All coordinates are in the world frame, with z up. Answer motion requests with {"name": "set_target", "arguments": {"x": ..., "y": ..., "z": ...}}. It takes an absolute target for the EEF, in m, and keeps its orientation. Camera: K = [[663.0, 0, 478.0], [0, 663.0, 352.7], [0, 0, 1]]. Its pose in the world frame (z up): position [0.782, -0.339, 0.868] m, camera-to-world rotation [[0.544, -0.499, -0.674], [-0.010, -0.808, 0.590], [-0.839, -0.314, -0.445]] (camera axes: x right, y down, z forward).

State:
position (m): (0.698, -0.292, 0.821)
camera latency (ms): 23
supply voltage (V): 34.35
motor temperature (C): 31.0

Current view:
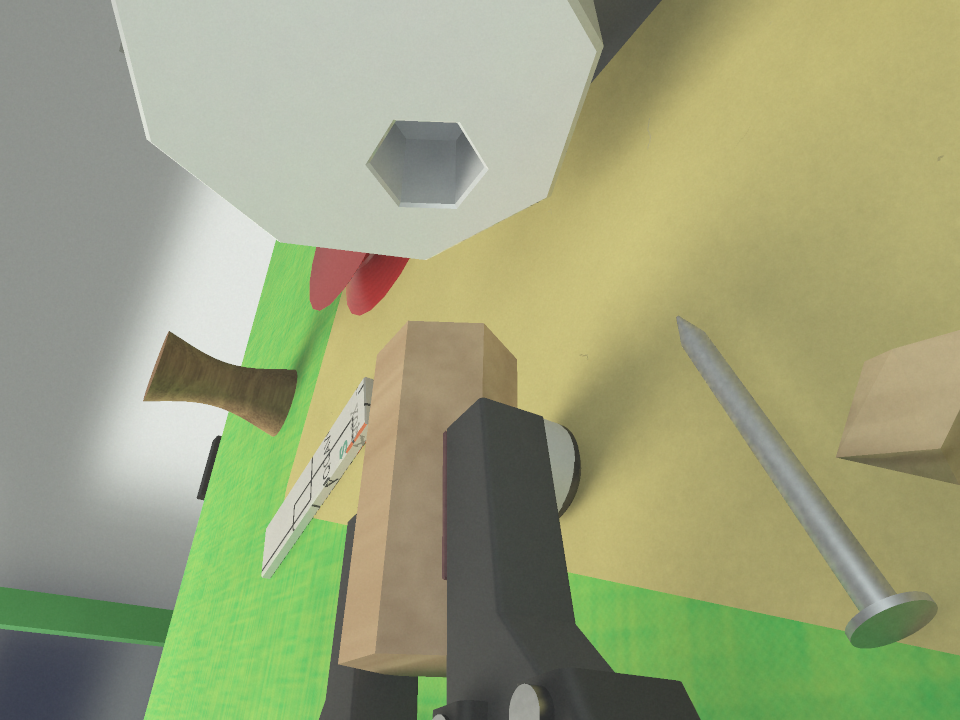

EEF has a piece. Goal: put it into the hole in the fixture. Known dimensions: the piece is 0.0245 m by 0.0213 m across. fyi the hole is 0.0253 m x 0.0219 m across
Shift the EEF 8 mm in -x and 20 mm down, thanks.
{"name": "set_target", "arguments": {"x": 0.690, "y": -0.292, "z": 0.801}}
